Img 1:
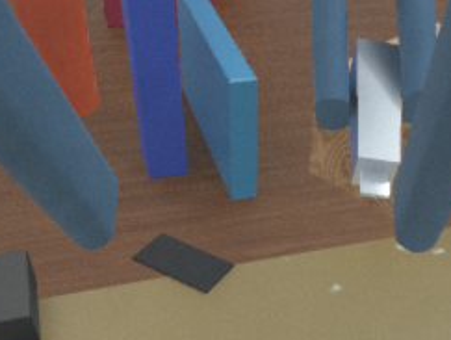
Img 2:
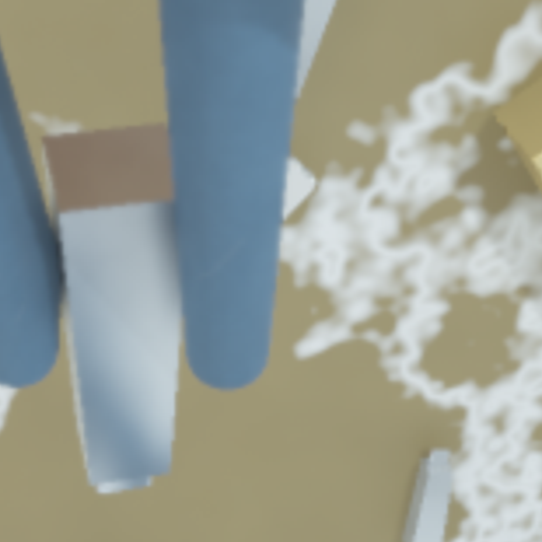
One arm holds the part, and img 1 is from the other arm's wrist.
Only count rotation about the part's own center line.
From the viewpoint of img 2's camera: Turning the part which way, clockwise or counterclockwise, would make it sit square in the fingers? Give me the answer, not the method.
clockwise
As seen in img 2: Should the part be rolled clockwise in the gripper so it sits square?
yes
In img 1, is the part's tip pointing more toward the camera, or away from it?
toward
